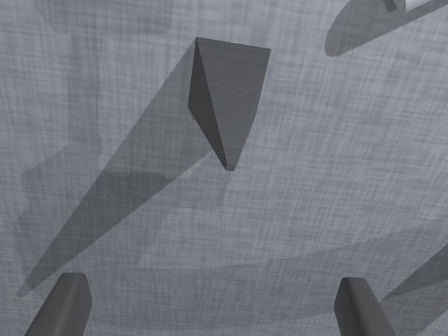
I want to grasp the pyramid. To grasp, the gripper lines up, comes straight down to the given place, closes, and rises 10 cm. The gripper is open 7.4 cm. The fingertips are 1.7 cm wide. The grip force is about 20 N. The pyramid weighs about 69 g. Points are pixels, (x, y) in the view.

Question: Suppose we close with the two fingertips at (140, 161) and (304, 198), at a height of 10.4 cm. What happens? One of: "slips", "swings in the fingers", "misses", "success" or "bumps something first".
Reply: misses
